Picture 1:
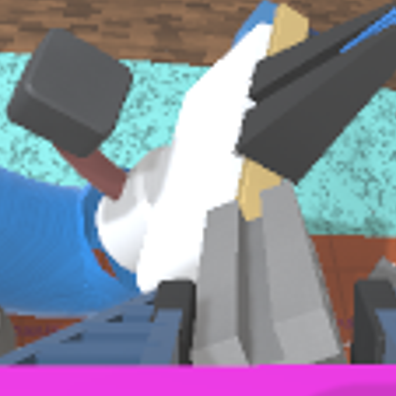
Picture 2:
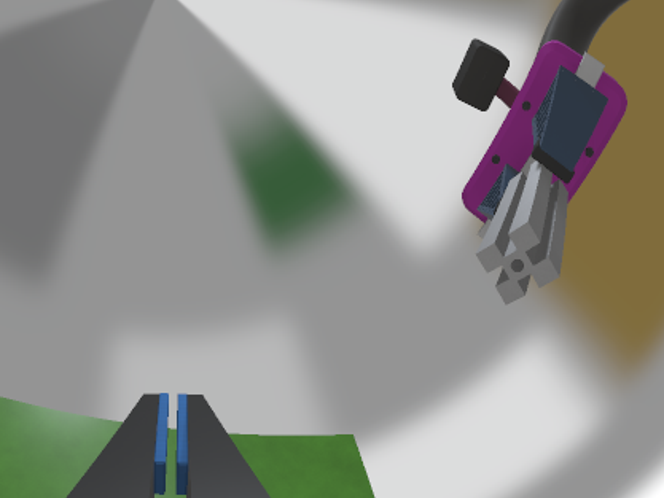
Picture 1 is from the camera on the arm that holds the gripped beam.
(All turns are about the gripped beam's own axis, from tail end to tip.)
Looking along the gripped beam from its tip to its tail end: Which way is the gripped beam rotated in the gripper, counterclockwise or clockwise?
Clockwise
